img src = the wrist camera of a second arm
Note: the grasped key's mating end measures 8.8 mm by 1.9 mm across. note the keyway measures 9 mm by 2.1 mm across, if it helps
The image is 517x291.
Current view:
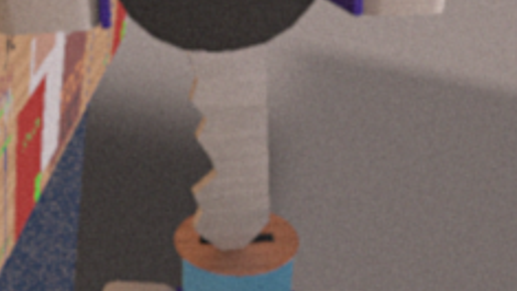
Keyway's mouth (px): [237, 239]
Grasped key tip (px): [231, 245]
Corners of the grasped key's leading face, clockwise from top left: [218, 242], [240, 240], [244, 247], [221, 250]
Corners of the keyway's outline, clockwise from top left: [198, 235], [273, 232], [275, 242], [199, 245]
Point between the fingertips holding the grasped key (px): [222, 8]
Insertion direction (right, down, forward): [-0.01, 0.92, 0.40]
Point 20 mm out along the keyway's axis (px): [241, 82]
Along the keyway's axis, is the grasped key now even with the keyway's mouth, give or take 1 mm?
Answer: Yes
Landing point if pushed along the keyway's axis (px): [231, 247]
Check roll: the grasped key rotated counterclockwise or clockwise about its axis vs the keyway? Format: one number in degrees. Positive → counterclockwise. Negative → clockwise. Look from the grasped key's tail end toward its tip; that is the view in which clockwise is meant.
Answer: 6
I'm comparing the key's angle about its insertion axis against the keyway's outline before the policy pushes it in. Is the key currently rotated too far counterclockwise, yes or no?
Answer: Yes.
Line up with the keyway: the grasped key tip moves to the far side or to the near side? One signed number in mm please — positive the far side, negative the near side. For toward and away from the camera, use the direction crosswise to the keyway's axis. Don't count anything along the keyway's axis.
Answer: 1.8
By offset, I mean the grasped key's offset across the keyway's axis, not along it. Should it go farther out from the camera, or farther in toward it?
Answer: Farther out from the camera, 1.8 mm.
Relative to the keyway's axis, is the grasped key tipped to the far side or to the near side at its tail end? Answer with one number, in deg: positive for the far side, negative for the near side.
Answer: 6
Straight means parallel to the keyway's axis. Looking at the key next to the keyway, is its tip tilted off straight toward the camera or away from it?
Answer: Its tip is tilted off toward the camera.
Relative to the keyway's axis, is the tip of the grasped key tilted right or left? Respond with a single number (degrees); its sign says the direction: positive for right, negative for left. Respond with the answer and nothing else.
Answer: 4
